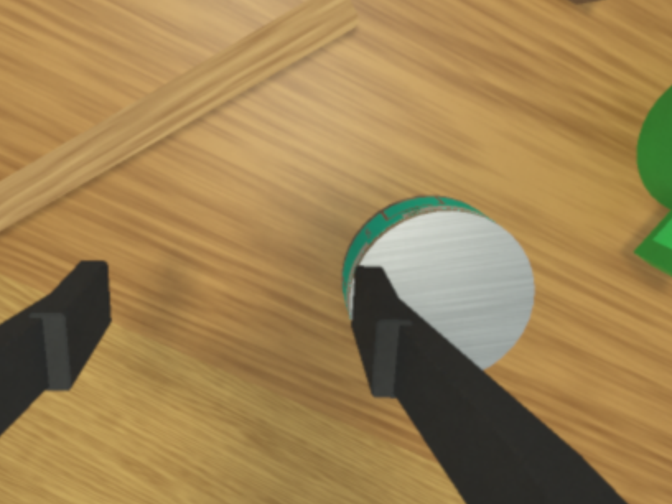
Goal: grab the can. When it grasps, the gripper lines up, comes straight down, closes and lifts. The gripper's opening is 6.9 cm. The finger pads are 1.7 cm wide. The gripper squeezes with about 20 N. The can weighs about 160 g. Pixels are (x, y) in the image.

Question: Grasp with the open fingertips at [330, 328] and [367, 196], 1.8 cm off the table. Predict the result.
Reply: It slips out as the fingers close.
